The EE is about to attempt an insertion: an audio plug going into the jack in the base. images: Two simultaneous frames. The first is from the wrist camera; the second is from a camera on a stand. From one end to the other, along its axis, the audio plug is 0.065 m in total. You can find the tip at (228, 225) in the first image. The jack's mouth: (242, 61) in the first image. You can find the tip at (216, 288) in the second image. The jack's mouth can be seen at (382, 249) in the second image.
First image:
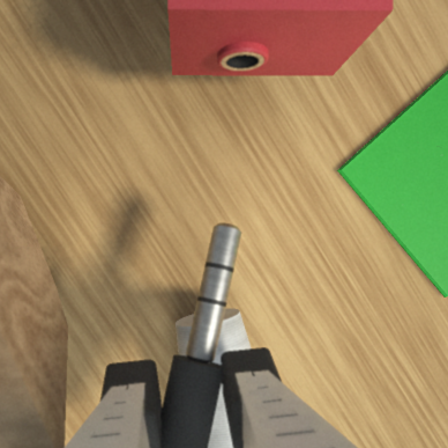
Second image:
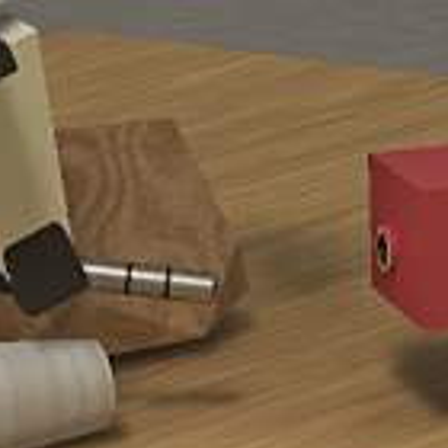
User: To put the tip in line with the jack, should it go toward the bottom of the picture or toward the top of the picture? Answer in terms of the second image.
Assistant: up
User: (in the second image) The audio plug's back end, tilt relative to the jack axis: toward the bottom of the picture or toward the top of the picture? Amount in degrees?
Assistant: 13 degrees up
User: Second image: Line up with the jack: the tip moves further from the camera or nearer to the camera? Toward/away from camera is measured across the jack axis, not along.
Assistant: nearer
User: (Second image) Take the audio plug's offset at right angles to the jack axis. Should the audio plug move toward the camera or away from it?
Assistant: toward
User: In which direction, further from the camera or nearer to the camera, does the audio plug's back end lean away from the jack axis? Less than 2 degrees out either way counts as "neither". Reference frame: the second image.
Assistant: further
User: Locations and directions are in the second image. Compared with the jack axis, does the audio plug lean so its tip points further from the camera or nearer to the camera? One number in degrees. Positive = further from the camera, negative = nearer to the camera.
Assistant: -10
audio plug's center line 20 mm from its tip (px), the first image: (208, 315)
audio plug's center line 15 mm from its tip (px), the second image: (138, 279)
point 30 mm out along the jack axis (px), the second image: (230, 265)
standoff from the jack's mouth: 32.4 mm
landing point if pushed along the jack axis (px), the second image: (380, 271)
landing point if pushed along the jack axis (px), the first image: (229, 71)
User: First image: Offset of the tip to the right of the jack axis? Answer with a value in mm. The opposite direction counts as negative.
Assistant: -2.7
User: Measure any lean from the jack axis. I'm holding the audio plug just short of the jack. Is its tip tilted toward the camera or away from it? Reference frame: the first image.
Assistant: Away from the camera.
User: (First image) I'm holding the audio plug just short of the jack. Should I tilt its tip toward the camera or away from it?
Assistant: Toward the camera.
